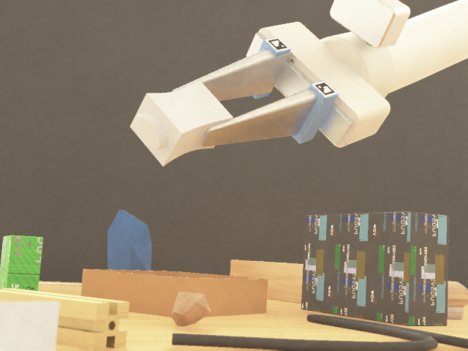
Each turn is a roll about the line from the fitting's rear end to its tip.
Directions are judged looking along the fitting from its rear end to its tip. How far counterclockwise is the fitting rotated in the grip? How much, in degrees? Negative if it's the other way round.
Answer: +5
